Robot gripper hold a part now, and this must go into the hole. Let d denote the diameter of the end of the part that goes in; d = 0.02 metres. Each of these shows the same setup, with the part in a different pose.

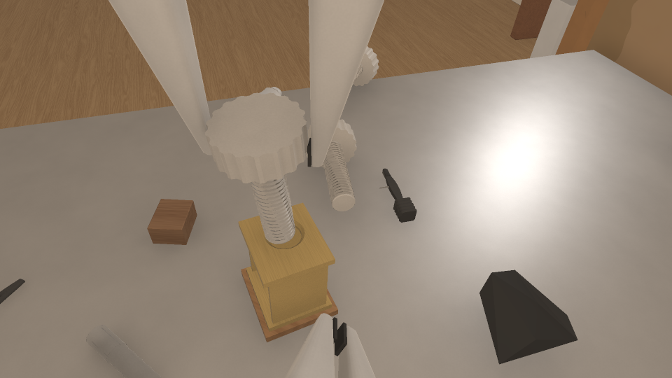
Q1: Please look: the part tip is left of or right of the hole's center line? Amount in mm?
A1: left, 2.7 mm
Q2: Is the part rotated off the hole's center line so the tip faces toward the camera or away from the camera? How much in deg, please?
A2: away, 4 deg
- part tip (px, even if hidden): (280, 231)
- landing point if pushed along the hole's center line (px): (280, 233)

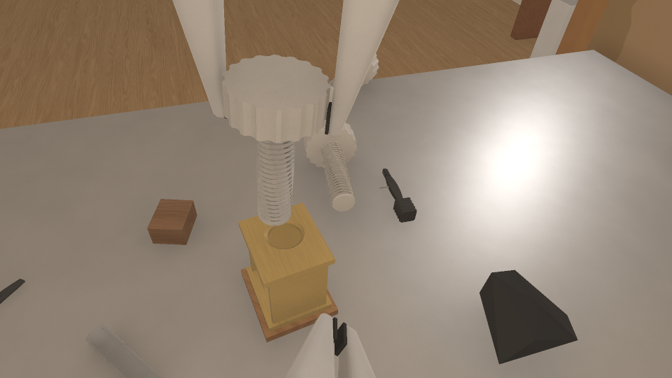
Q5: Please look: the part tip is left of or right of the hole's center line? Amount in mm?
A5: left, 5.2 mm
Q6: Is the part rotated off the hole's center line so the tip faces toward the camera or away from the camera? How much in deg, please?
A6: away, 1 deg
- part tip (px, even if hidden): (274, 214)
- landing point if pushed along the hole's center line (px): (276, 238)

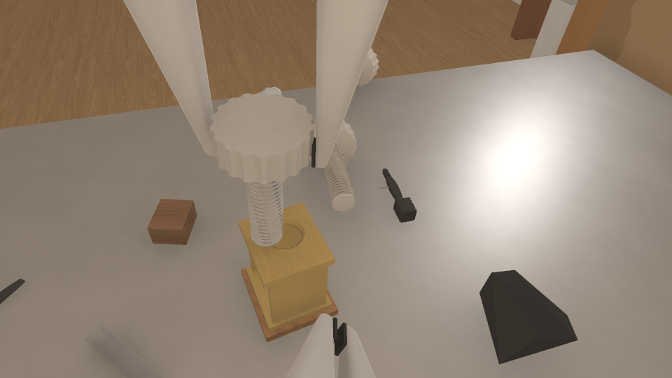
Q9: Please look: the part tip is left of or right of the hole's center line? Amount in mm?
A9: left, 10.9 mm
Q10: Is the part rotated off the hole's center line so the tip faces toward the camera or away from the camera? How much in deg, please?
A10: away, 5 deg
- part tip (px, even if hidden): (266, 234)
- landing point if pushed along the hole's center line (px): (267, 237)

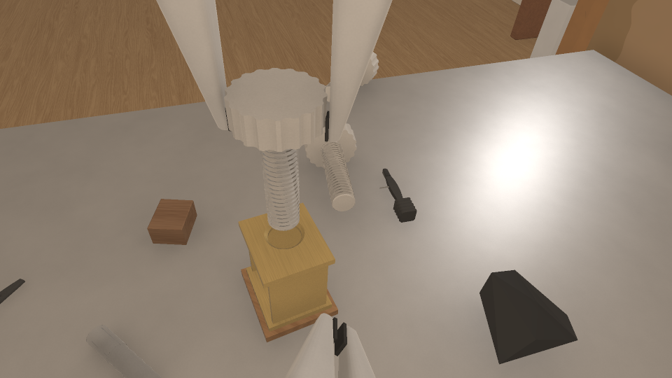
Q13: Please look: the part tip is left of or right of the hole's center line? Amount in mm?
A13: right, 0.1 mm
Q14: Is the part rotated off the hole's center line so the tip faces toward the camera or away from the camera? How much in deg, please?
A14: 0 deg
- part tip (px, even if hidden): (283, 219)
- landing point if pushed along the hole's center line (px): (284, 233)

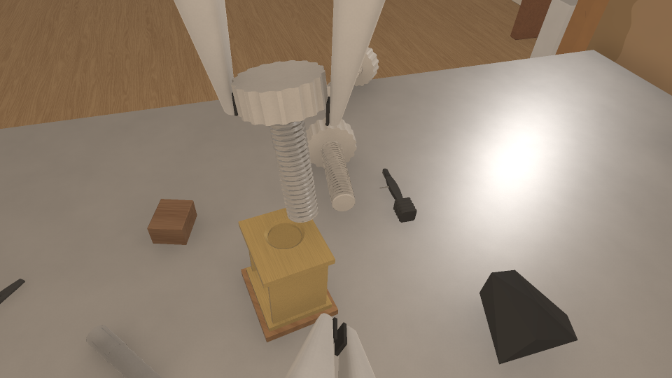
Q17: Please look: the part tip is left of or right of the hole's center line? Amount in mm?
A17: right, 11.9 mm
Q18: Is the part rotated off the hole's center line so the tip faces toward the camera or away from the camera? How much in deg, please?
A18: toward, 11 deg
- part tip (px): (303, 213)
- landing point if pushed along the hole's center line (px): (303, 227)

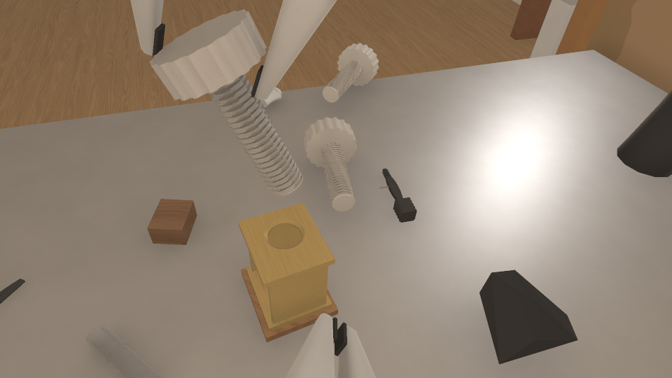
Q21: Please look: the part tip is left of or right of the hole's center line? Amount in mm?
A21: right, 3.2 mm
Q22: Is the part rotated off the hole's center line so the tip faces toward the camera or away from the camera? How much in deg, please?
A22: toward, 8 deg
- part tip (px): (287, 184)
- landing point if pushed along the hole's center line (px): (289, 237)

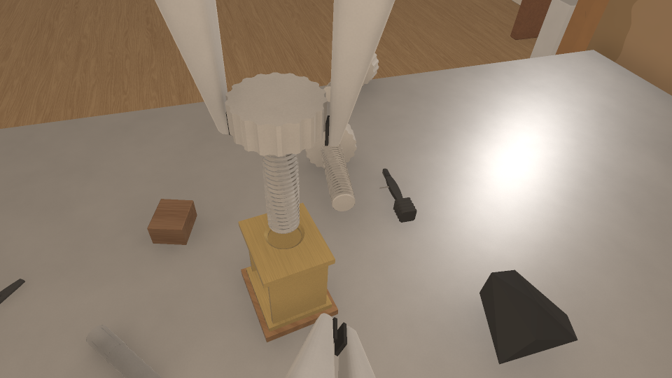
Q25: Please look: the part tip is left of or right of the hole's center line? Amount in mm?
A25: 0.0 mm
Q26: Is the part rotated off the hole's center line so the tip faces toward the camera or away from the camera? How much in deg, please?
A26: 0 deg
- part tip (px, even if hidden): (283, 222)
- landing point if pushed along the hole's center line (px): (284, 233)

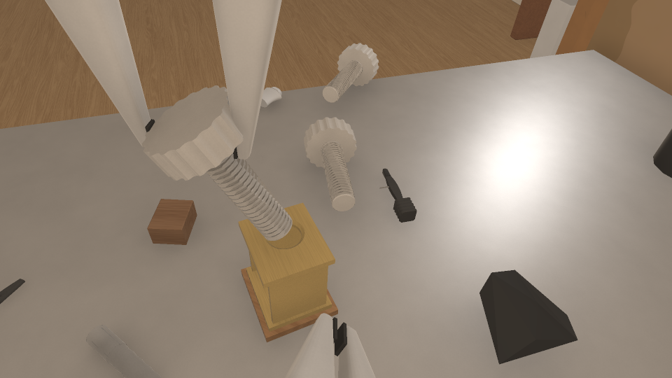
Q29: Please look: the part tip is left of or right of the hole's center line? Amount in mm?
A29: left, 3.4 mm
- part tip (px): (278, 228)
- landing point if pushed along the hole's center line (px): (279, 240)
